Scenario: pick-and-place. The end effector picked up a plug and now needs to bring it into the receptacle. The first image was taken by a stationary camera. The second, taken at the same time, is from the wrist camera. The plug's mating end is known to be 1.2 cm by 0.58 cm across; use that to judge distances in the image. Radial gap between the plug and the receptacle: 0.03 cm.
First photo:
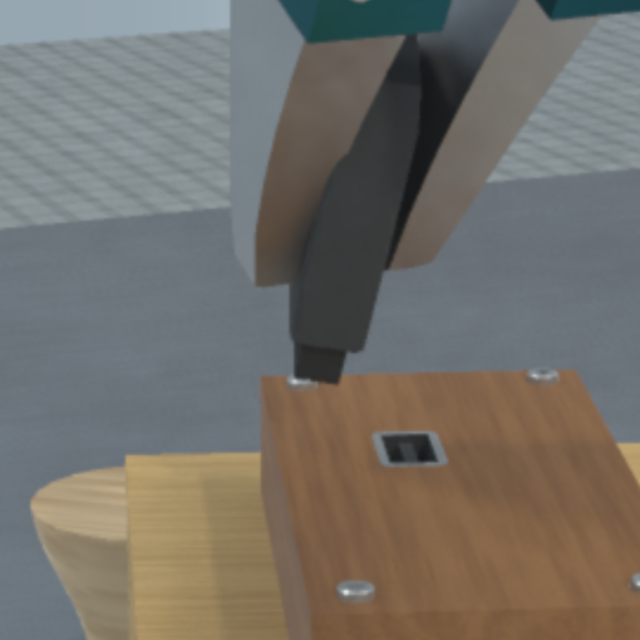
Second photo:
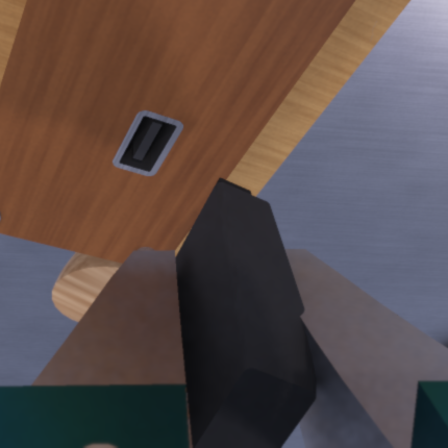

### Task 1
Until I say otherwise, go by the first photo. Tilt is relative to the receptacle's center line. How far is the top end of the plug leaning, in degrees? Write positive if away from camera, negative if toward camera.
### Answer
-19°

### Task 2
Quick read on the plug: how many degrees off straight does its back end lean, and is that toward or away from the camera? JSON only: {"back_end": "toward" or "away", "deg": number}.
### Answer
{"back_end": "toward", "deg": 19}

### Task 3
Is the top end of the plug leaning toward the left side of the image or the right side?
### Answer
Right side

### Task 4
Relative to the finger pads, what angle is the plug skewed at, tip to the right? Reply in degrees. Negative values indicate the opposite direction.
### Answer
-1

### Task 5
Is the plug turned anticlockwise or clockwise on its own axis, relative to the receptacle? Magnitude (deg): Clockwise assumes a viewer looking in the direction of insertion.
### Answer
Clockwise, 2 degrees

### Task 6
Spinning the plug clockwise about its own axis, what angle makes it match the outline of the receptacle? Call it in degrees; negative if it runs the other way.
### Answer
-2

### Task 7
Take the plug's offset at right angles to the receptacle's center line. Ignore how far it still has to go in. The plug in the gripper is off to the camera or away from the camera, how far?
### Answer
To the camera, 3 mm.

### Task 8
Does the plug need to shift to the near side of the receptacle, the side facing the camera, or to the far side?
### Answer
far

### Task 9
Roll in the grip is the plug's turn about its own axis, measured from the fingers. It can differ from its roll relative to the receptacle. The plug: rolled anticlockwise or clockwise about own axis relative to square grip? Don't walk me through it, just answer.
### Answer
Clockwise

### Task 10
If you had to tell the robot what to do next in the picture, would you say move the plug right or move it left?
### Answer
I'd say move it right.

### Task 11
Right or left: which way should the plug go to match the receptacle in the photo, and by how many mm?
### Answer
Right, 12 mm
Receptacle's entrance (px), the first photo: (409, 448)
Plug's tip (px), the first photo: (315, 355)
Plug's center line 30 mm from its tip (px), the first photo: (362, 157)
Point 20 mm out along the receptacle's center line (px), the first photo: (410, 300)
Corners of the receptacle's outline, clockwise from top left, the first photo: (380, 435), (428, 433), (438, 462), (389, 464)
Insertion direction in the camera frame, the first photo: [0.00, 0.94, 0.34]
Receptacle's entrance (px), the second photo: (147, 144)
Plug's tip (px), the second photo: (218, 212)
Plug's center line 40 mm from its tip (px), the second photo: (245, 392)
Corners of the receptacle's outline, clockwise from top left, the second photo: (143, 115), (177, 125), (150, 172), (118, 162)
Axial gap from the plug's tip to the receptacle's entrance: 0.013 m
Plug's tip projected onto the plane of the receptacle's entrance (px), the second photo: (213, 157)
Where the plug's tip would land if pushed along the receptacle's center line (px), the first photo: (315, 455)
